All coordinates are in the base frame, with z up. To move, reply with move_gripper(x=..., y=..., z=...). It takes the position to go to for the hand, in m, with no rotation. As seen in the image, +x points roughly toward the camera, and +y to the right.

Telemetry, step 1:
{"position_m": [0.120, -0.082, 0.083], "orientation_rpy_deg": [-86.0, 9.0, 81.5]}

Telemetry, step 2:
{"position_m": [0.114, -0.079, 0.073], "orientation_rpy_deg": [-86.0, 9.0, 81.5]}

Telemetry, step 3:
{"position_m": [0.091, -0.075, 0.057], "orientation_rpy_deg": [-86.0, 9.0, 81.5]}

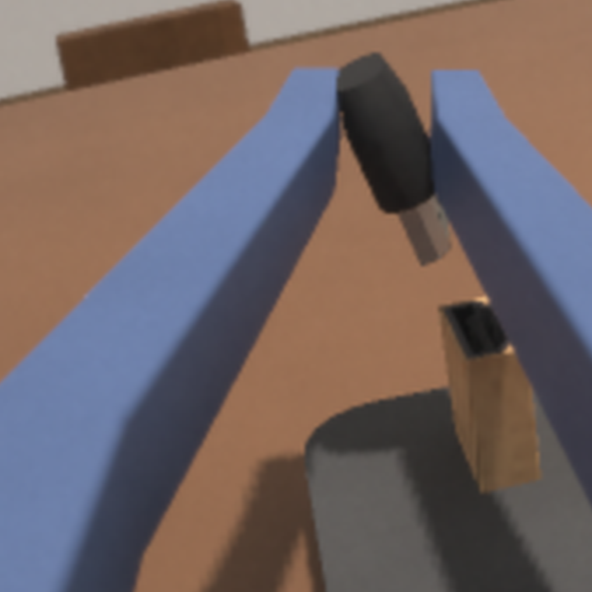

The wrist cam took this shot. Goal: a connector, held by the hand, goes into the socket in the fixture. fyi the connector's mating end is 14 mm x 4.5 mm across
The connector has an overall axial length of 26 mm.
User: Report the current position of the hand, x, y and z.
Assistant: [0.091, -0.075, 0.057]

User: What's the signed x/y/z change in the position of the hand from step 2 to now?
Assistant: [-0.023, 0.004, -0.016]

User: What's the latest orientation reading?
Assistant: [-86.0, 9.0, 81.5]
